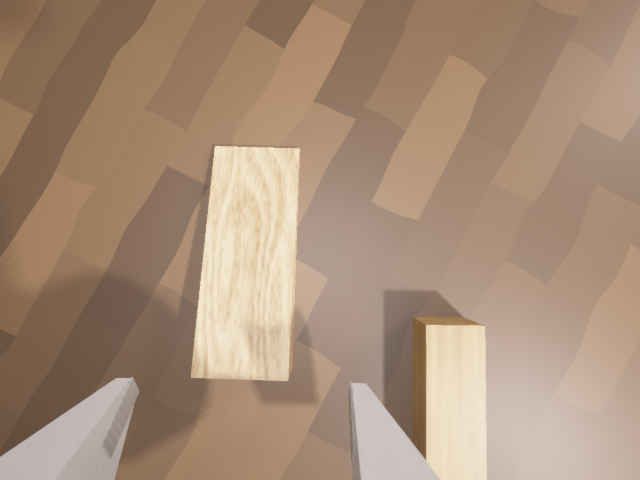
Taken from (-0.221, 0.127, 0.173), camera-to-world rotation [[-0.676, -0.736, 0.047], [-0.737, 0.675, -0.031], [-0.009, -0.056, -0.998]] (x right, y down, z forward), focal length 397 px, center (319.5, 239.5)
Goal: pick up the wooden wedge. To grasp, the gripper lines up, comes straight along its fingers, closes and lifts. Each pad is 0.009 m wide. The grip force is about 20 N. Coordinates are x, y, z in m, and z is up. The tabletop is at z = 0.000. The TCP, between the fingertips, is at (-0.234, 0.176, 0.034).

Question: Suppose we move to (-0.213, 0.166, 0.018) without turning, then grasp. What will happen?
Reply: It's held firmly, and lifts cleanly.
